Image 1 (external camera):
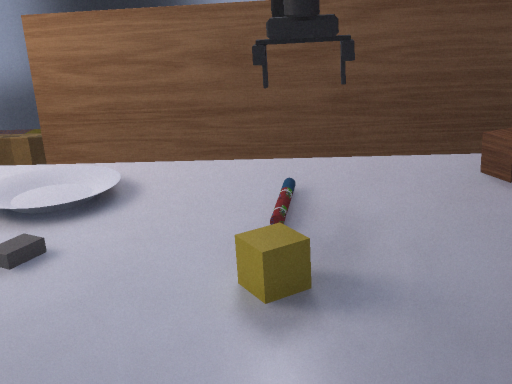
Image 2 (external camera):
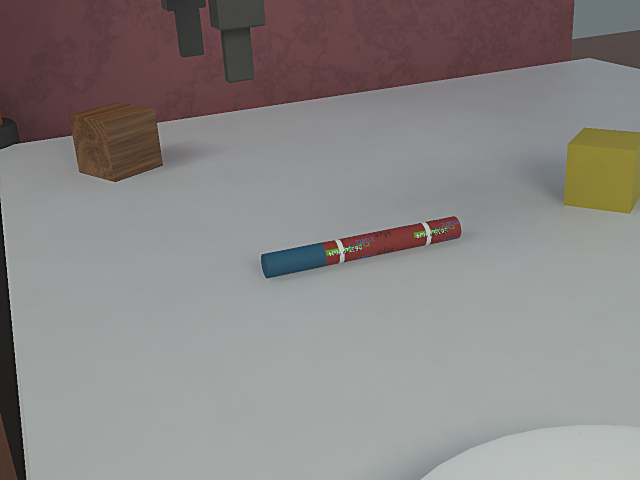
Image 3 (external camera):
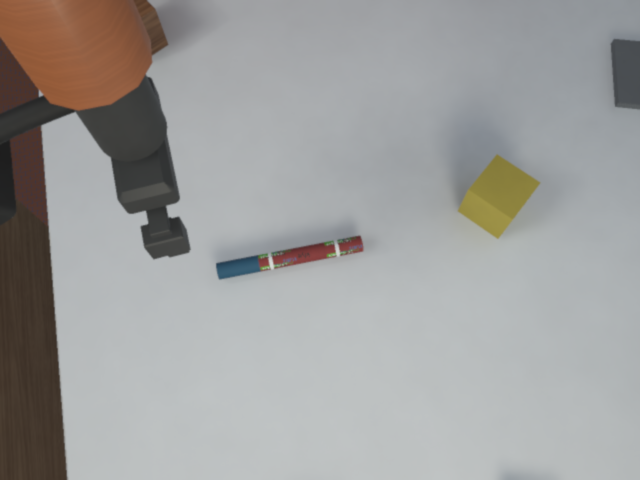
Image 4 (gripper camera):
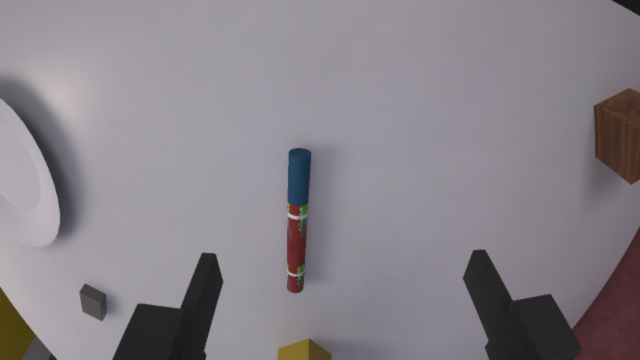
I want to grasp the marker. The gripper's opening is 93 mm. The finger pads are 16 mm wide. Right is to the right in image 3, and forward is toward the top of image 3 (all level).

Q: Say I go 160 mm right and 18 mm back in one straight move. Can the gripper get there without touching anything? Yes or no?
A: Yes
